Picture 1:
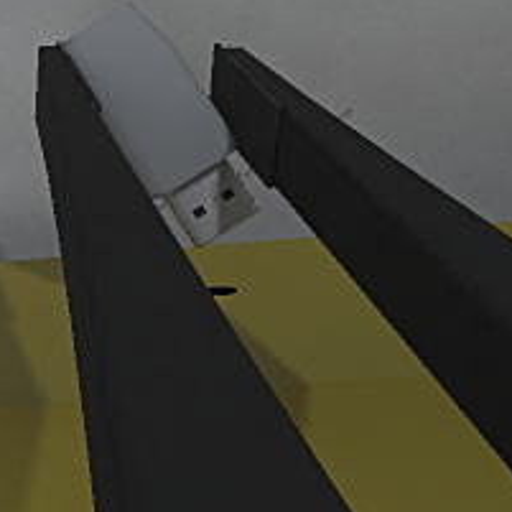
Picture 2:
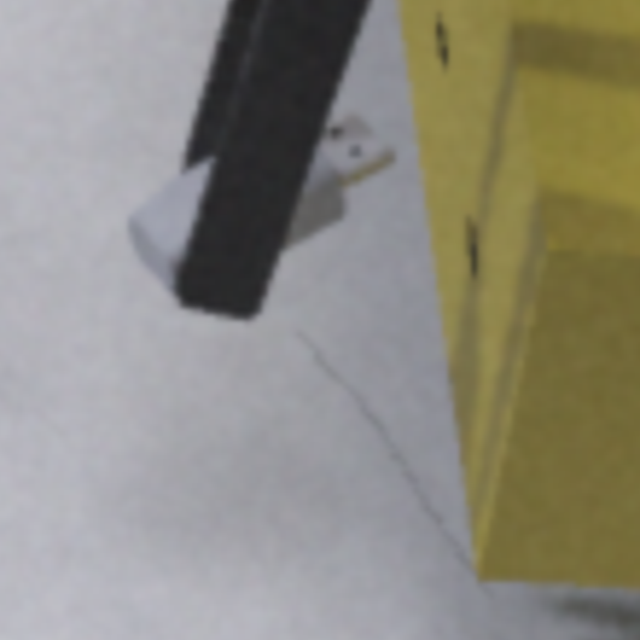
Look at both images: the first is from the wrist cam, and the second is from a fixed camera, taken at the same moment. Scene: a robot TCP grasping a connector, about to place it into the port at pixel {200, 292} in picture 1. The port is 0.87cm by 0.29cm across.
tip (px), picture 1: (228, 229)
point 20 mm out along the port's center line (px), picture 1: (192, 131)
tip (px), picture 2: (374, 136)
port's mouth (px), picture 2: (472, 247)
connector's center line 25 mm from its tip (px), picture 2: (166, 247)
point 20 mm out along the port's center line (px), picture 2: (282, 234)
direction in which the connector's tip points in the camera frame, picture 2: [0.84, -0.39, 0.39]
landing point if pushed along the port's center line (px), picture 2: (492, 144)
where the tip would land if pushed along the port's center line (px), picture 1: (233, 335)
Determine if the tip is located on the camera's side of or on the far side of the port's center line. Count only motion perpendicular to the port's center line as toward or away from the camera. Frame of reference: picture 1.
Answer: camera's side
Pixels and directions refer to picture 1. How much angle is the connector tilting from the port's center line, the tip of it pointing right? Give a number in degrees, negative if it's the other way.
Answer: 30
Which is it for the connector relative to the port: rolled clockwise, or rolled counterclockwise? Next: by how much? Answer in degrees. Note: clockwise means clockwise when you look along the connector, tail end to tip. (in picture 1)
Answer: counterclockwise, 1°
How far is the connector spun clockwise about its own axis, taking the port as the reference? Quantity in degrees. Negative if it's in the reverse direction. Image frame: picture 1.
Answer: -1
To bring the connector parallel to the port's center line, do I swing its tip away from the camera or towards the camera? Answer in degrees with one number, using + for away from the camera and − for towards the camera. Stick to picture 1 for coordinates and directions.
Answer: 11
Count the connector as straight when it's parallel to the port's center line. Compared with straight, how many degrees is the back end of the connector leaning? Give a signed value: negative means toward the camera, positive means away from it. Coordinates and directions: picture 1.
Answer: +11°
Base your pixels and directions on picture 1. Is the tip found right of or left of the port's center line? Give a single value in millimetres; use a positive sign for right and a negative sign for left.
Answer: 3.5
